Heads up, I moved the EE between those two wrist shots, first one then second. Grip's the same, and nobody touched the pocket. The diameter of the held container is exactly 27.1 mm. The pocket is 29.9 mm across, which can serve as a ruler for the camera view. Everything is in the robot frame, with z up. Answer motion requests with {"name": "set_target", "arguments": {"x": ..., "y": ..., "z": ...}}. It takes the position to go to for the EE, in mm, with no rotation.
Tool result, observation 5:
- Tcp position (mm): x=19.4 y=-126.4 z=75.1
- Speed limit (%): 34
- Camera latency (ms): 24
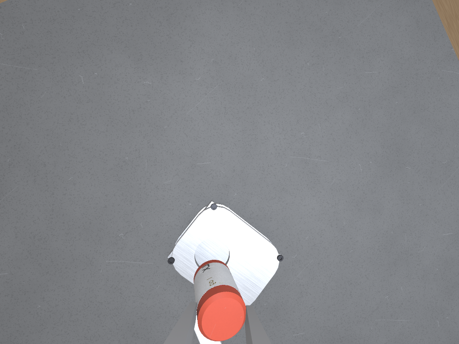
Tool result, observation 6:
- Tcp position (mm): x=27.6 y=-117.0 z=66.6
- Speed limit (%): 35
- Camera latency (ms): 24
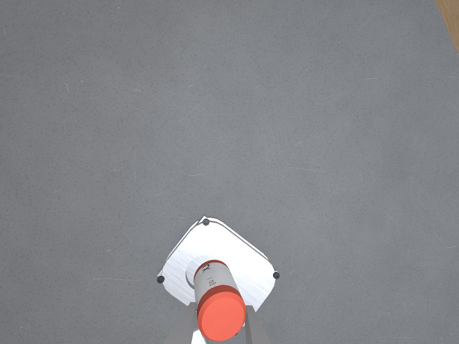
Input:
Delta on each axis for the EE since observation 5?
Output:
x=8.2 y=9.4 z=-8.5
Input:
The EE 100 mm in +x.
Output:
{"name": "set_target", "arguments": {"x": 127.6, "y": -117.0, "z": 66.6}}
